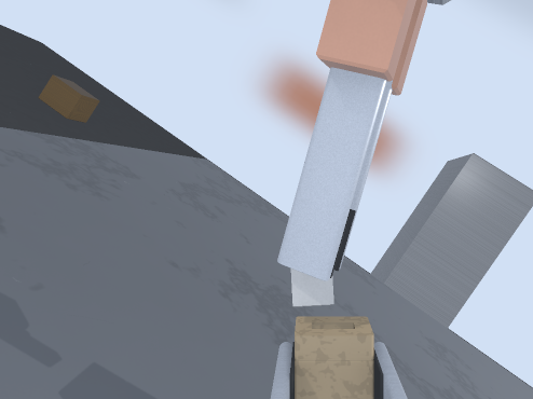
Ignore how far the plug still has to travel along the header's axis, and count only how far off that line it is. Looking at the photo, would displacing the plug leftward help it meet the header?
No
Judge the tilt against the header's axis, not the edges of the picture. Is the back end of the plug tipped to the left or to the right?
left
